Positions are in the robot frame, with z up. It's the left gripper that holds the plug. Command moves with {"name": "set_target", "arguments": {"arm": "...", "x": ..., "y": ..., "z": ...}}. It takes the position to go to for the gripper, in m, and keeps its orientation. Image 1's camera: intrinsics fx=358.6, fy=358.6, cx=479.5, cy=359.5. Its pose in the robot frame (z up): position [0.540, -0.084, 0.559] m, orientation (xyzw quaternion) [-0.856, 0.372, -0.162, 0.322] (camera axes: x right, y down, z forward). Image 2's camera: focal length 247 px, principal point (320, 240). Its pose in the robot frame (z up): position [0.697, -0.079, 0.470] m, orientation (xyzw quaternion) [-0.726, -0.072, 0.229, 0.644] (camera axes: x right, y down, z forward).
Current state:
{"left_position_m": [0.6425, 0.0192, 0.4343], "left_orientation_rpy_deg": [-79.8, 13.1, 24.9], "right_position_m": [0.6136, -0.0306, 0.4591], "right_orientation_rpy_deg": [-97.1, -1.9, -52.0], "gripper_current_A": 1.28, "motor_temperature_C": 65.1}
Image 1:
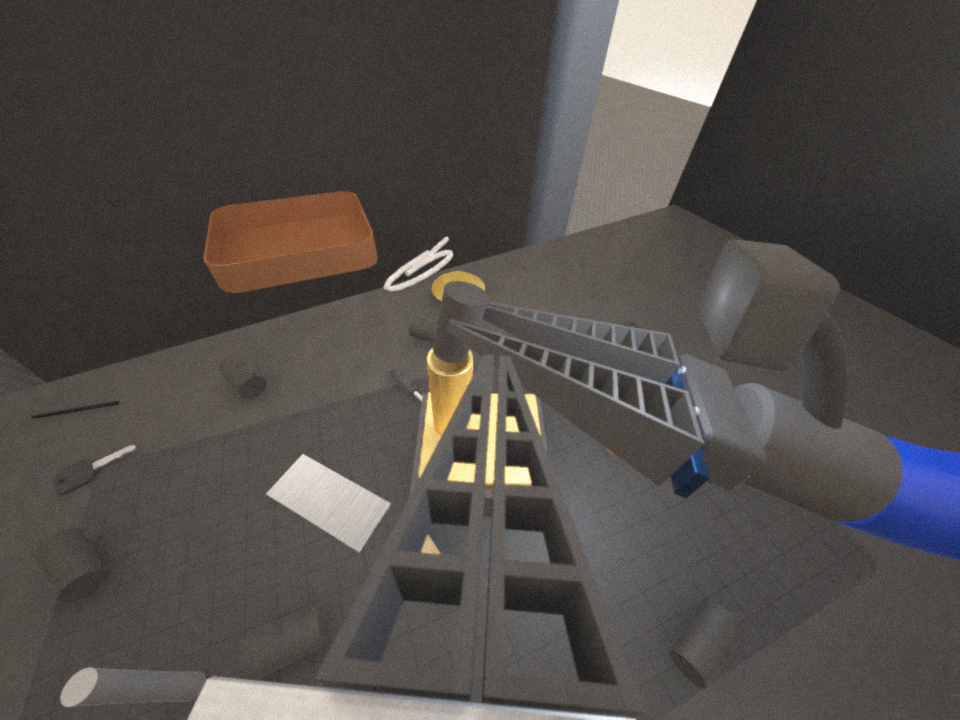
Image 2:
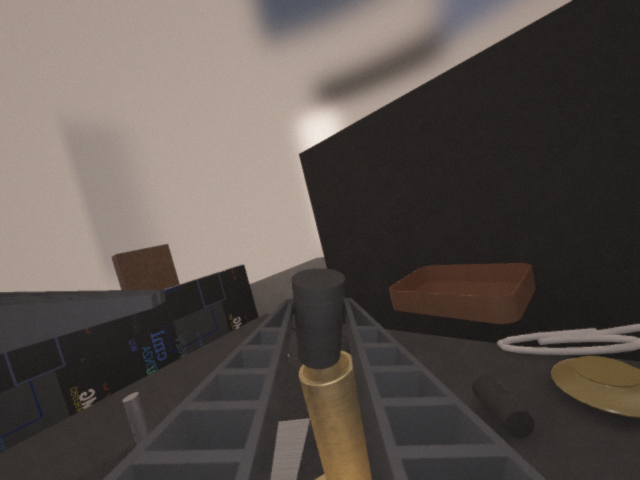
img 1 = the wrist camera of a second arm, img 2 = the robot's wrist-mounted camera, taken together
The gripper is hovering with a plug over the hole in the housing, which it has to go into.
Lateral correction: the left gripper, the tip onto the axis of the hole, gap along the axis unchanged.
{"name": "set_target", "arguments": {"arm": "left", "x": 0.6436, "y": 0.0205, "z": 0.4343}}
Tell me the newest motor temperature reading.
65.1 C
